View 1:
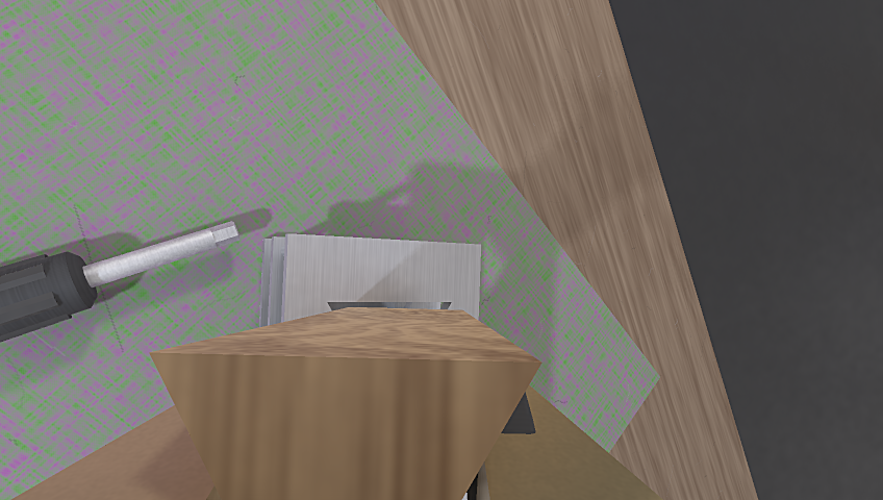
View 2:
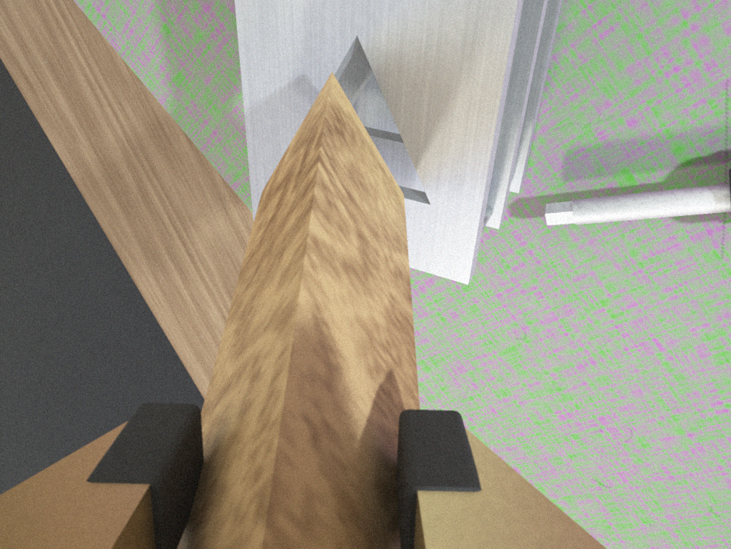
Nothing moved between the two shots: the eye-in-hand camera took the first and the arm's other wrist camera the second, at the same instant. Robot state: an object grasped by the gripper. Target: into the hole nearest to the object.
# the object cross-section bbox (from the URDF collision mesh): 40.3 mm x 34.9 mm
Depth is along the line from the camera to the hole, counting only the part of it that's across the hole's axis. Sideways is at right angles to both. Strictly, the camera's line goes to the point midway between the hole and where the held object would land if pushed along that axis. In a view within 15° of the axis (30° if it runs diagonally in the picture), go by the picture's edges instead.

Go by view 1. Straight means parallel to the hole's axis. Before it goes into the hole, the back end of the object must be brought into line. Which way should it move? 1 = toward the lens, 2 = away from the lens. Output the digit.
2
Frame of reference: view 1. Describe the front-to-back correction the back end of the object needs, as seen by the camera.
Leaning away from the camera
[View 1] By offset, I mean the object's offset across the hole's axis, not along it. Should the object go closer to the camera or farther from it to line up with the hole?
Closer
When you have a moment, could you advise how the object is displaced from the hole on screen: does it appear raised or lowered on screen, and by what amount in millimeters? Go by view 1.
Raised, 1.5 mm
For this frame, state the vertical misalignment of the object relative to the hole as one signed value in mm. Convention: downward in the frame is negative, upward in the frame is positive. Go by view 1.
+1.5 mm
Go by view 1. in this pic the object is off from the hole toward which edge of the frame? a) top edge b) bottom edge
a
